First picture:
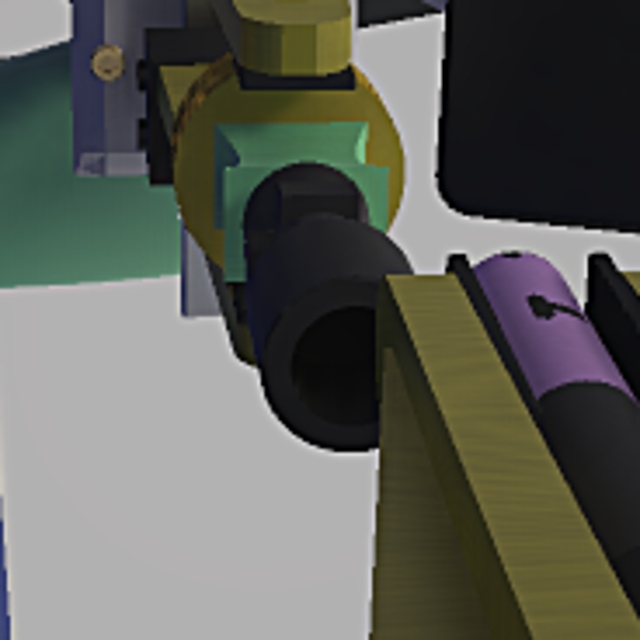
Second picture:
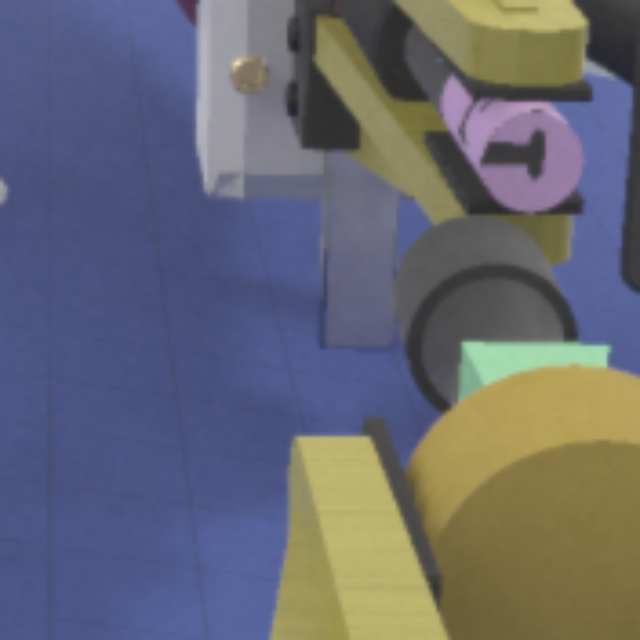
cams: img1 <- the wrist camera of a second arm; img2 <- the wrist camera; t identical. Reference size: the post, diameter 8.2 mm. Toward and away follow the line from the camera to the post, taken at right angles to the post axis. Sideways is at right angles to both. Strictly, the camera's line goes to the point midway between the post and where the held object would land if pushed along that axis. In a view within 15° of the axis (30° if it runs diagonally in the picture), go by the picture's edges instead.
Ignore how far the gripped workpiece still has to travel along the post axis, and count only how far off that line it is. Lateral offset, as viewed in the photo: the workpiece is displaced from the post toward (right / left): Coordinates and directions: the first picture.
Left

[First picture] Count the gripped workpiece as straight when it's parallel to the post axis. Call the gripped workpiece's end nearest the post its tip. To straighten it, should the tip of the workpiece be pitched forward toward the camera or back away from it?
The tip should be pitched back away from the camera.

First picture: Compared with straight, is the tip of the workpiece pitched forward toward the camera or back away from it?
The tip is pitched forward toward the camera.

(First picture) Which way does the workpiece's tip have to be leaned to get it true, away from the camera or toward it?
Away
